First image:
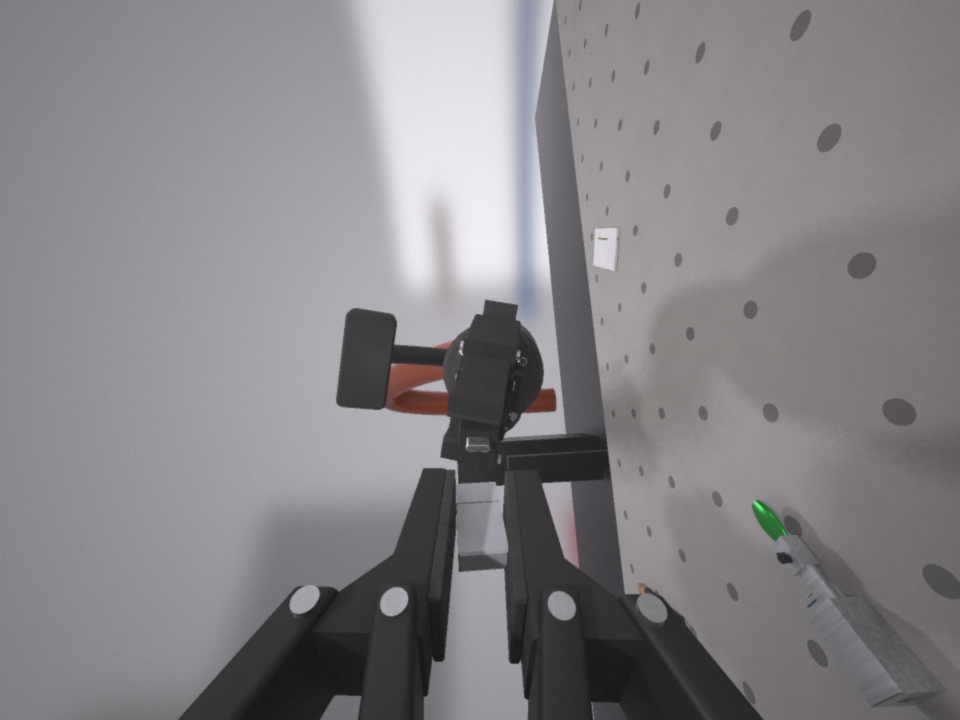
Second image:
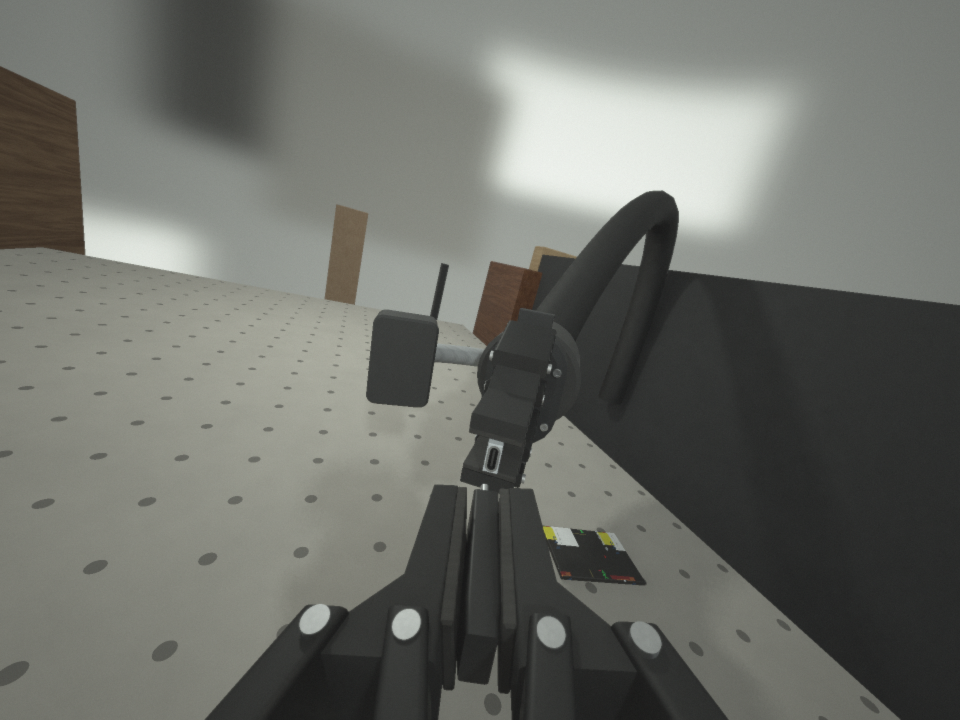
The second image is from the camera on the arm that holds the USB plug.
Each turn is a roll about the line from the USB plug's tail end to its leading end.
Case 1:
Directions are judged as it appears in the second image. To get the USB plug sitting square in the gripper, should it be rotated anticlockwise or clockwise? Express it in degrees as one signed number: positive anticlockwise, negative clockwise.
7
